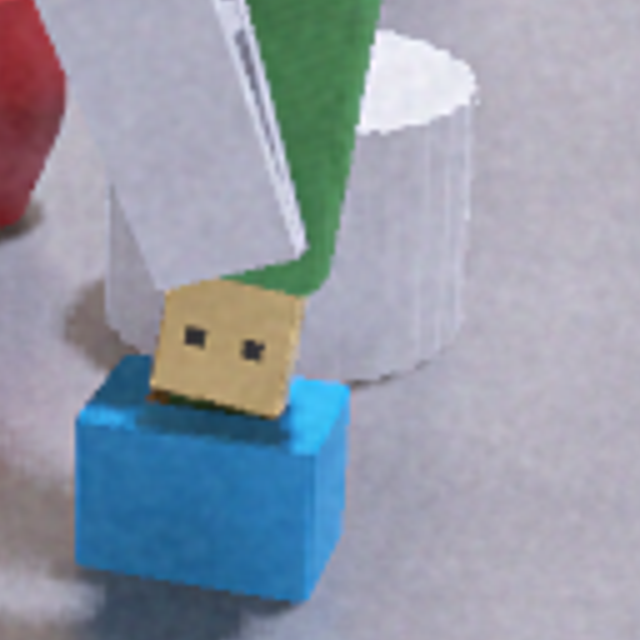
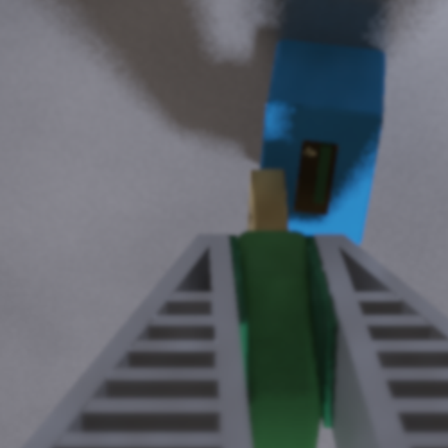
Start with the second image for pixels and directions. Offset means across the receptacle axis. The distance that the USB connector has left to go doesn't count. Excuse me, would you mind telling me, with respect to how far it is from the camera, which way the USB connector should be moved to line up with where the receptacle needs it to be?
Nearer the camera
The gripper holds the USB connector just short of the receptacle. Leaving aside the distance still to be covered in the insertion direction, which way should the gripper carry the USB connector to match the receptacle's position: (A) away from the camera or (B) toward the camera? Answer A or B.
B
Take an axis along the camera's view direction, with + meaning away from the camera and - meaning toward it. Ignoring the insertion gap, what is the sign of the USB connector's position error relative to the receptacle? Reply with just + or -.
+
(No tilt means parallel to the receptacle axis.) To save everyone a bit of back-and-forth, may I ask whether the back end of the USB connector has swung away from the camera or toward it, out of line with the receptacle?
Away
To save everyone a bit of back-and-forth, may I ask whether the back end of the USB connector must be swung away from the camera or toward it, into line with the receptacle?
Toward
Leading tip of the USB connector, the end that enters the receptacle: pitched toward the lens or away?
Toward the lens
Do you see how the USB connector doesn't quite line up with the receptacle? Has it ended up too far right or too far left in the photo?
It's ended up too far left.
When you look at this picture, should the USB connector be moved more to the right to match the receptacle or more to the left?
right
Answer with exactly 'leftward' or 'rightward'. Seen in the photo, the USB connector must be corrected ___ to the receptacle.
rightward
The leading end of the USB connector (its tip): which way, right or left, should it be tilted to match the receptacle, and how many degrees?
Right, 9°
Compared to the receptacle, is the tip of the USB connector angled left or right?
Left.
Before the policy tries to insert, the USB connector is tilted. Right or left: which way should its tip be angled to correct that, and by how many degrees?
Right, 9 degrees
